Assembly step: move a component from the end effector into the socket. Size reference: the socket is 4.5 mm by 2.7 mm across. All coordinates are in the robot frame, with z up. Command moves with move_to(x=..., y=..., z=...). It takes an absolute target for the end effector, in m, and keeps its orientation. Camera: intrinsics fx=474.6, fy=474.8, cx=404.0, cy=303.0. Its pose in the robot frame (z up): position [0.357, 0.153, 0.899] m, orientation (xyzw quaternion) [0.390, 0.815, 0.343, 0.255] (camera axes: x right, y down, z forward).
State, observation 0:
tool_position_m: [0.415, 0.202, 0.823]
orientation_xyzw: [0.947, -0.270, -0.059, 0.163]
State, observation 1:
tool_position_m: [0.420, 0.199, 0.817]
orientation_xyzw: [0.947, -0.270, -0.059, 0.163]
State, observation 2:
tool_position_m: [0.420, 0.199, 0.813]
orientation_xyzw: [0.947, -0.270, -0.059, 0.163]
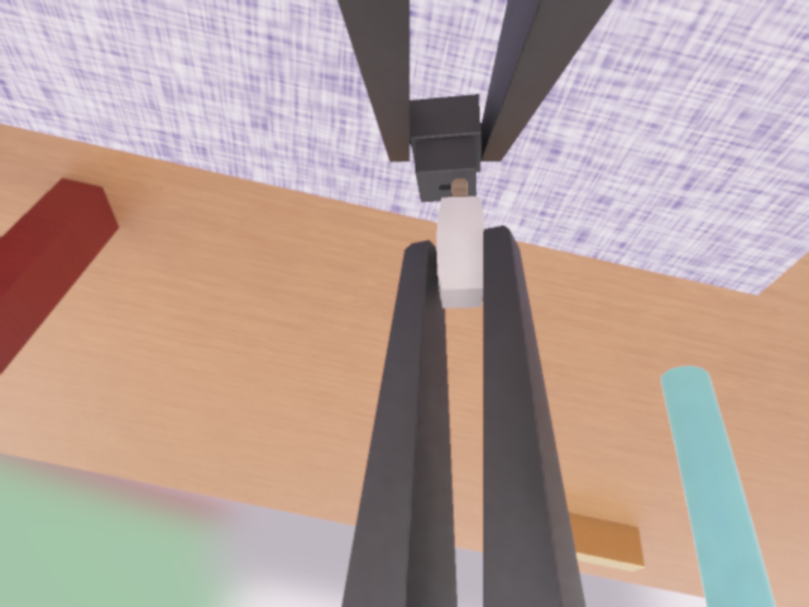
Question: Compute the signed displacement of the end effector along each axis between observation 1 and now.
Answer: [0.000, 0.000, -0.004]

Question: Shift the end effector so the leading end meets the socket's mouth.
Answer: move_to(x=0.425, y=0.199, z=0.810)

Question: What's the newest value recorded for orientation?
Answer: [0.947, -0.270, -0.059, 0.163]
